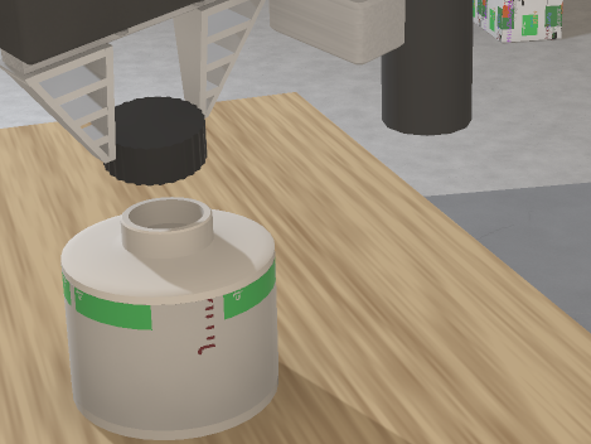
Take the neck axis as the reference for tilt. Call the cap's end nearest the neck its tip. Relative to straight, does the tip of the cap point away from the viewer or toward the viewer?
away
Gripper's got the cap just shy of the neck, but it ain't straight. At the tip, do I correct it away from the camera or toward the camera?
Toward
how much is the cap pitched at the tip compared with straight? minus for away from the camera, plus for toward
-11°
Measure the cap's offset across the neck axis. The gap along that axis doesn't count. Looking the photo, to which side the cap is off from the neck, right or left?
Left
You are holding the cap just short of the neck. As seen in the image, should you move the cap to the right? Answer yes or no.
Yes
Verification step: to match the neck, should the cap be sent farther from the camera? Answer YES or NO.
NO
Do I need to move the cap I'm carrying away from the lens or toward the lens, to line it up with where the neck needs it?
I need to move it toward the lens.
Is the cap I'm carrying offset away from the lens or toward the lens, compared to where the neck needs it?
It's offset away from the lens.
